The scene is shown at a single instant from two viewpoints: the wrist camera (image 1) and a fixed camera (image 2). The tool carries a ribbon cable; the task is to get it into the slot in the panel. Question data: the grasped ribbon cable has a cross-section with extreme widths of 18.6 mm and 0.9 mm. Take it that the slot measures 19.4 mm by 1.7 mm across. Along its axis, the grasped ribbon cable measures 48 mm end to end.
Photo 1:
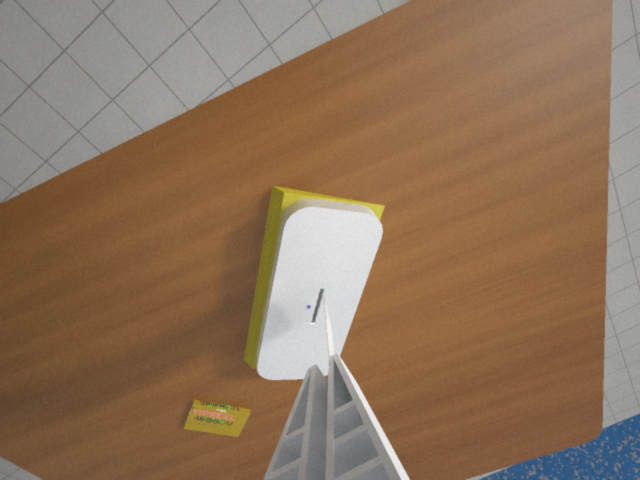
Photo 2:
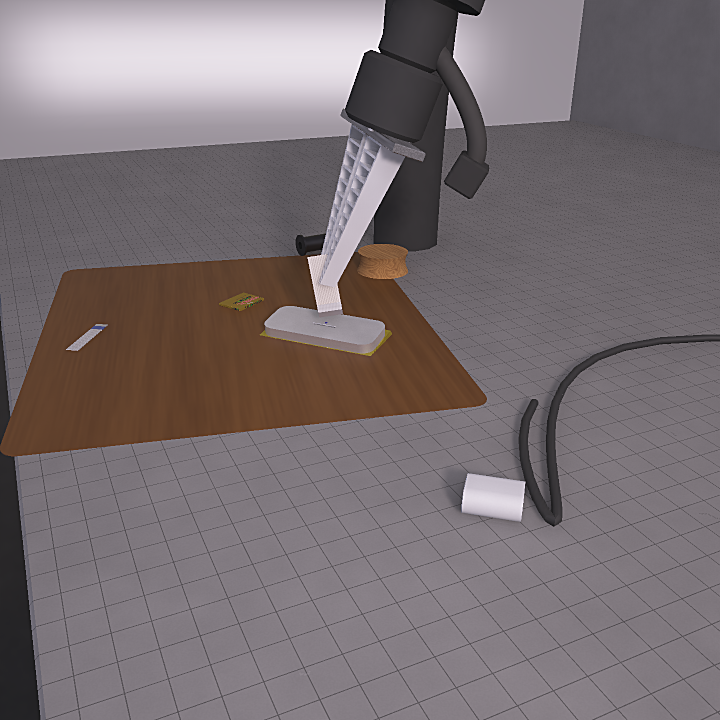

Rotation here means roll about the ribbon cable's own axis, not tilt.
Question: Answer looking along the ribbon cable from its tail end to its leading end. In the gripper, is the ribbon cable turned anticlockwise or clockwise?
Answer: clockwise
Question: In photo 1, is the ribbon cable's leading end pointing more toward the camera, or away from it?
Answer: away
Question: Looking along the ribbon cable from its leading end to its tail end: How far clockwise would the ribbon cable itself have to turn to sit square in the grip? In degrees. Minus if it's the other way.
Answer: 19
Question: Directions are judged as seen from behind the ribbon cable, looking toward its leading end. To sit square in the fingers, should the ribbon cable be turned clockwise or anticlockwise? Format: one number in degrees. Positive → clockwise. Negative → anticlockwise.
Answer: -19
